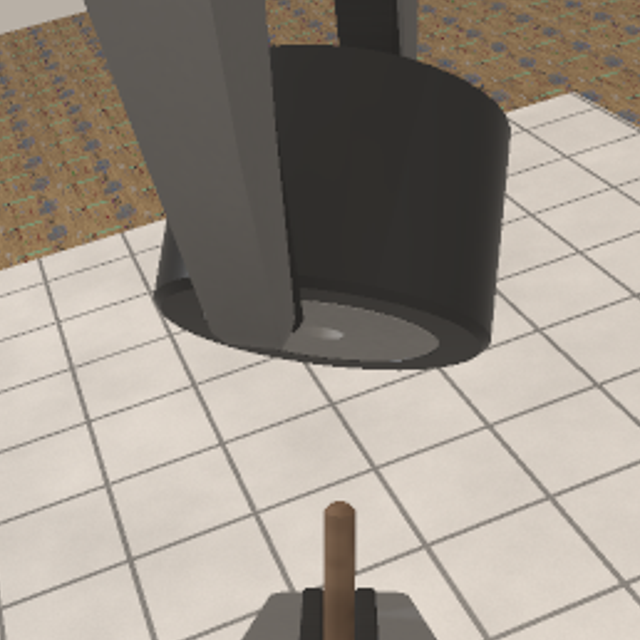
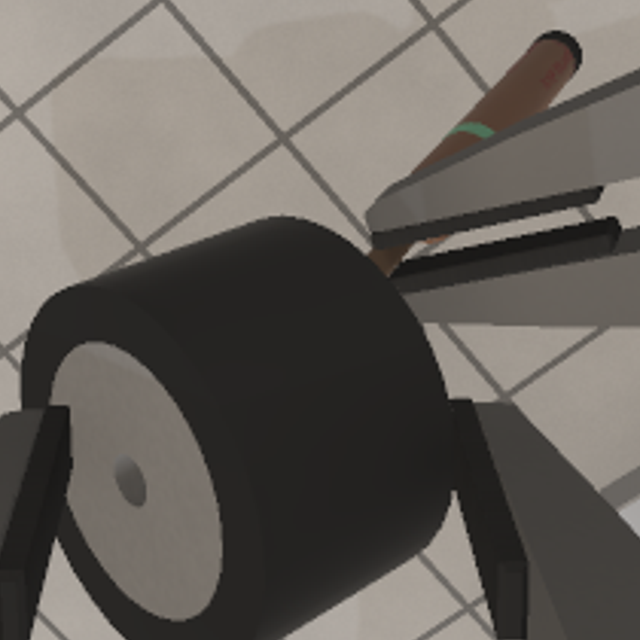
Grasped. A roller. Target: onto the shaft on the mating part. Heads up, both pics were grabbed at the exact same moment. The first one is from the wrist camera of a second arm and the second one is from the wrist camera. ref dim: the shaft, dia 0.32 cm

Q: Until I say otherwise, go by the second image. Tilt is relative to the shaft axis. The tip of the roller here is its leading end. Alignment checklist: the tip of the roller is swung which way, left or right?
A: right
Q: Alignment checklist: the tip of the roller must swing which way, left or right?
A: left
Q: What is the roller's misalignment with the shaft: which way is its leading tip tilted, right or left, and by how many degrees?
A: Right, 26.2 degrees
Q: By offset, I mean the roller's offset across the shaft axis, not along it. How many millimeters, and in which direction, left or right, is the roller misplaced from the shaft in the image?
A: 4 mm, right
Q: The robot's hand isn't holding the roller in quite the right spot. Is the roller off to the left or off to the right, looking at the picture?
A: It's off to the right.
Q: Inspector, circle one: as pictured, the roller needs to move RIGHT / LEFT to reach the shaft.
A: Left
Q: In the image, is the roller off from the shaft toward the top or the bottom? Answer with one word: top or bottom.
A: bottom
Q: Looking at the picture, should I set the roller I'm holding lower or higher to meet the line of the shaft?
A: higher
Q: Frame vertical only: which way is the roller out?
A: Toward the bottom
